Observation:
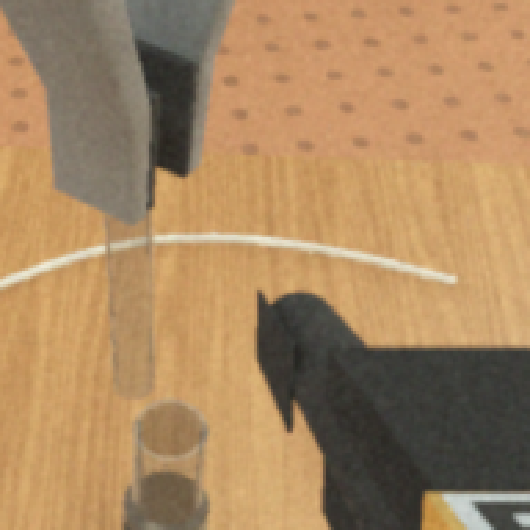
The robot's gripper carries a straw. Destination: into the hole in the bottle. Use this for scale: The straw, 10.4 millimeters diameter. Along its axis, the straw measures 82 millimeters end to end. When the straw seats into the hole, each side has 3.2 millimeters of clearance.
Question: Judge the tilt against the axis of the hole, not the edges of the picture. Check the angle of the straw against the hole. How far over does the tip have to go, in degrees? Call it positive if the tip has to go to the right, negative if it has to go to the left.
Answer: -2°
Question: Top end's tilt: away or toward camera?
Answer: away
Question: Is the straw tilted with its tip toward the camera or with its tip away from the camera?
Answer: It's tilted 2° with its tip toward the camera.
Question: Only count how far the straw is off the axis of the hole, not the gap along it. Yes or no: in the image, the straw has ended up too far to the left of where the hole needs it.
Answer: Yes
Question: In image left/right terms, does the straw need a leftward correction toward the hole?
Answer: No
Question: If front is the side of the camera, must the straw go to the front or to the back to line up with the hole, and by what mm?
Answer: To the front, 5.7 mm.
